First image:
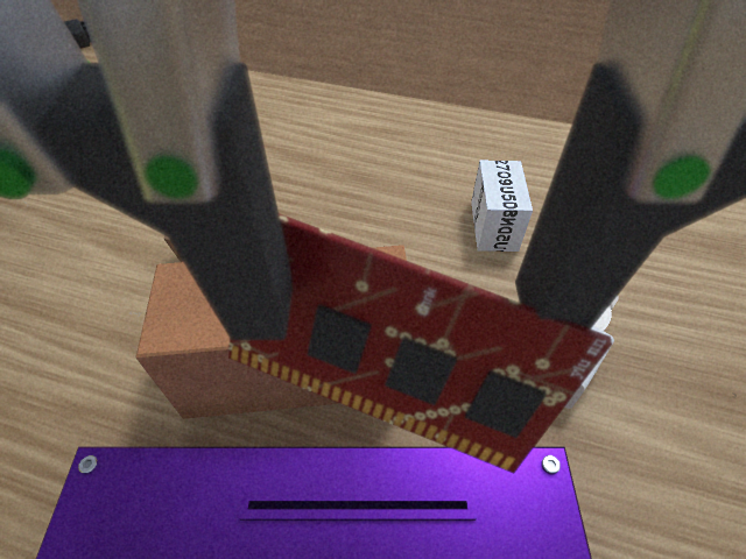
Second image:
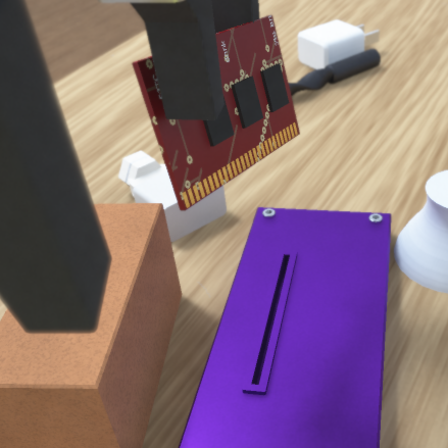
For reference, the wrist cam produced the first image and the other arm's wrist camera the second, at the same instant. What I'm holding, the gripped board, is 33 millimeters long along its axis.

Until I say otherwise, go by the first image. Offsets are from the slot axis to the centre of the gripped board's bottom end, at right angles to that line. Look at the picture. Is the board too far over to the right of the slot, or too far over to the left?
right

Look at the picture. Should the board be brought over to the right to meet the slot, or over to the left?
left

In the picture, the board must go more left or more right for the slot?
More left

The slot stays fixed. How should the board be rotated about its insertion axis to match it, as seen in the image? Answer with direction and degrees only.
counterclockwise 18.6 degrees

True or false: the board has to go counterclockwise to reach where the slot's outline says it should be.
True.

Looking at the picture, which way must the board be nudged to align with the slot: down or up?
Down

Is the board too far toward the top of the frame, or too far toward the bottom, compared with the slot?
Too far toward the top

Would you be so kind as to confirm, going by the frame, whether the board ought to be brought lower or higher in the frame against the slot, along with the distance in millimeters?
Lower, 4 mm

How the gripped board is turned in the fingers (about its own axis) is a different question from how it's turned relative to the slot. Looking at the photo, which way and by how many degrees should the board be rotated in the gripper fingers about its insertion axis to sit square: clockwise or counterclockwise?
counterclockwise, 17.1°

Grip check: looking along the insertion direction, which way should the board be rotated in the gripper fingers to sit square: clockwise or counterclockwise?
Counterclockwise

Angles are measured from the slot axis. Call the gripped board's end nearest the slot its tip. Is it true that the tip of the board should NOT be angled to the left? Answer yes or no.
yes

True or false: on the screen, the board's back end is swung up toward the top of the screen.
True

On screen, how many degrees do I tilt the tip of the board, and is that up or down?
13.0°, up

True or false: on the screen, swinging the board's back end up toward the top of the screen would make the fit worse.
True
